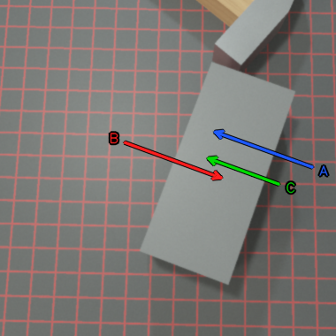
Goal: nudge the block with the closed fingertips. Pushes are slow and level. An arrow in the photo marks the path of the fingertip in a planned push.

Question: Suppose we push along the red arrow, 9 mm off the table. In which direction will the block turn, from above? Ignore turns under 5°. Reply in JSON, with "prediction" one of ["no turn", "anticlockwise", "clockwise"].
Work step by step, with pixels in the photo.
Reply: The push goes from (125, 142) to (220, 177).
In the photo, it goes mostly right.
The center of mass is at (217, 173).
The push's line passes through the center of mass.
Pushing right, through the center of mass, slides it with almost no turn.
Answer: {"prediction": "no turn"}
